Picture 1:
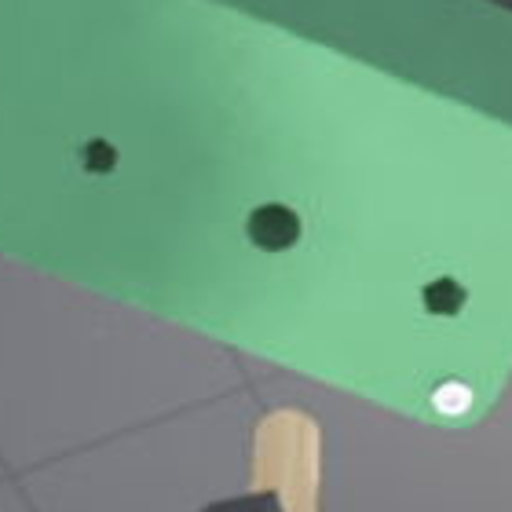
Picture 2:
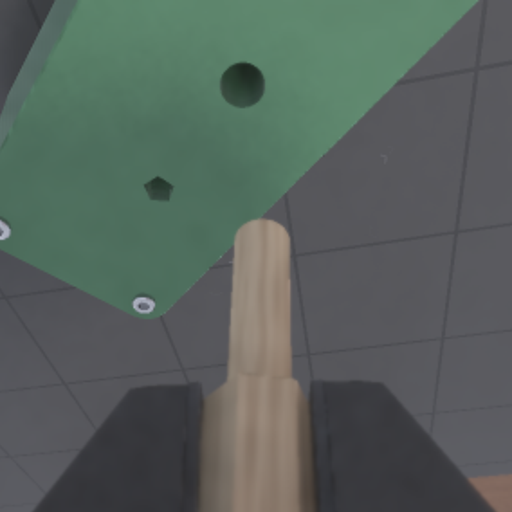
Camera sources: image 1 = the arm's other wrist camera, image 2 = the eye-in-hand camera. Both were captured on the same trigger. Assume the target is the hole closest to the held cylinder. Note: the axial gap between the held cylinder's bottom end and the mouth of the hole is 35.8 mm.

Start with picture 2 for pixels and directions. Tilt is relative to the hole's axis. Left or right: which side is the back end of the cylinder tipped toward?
Left

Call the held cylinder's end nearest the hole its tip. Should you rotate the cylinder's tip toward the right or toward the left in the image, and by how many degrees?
Toward the left, 2°

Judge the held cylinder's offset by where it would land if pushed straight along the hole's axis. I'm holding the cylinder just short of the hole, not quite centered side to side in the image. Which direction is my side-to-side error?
Rightward.

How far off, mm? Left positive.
-2.1 mm

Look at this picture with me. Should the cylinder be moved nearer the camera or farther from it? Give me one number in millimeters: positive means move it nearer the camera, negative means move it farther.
-2.2 mm

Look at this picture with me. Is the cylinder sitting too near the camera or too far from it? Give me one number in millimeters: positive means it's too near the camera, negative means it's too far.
+2.2 mm

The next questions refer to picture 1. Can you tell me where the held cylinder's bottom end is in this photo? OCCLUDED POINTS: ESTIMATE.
[288, 430]

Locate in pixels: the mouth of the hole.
[273, 227]

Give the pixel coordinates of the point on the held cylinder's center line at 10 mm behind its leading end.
[283, 497]

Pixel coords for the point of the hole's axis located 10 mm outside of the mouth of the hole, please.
[270, 274]

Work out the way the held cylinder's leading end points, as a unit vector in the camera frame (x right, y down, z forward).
[0.04, -0.31, 0.95]

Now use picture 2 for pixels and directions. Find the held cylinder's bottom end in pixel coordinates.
[262, 236]

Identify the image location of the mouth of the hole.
[242, 85]

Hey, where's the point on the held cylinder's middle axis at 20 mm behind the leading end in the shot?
[259, 375]

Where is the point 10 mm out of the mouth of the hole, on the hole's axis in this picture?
[242, 124]

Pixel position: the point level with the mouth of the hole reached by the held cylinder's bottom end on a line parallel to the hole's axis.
[256, 70]

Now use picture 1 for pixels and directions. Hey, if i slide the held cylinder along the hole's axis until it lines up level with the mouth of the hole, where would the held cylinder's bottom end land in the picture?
[295, 238]
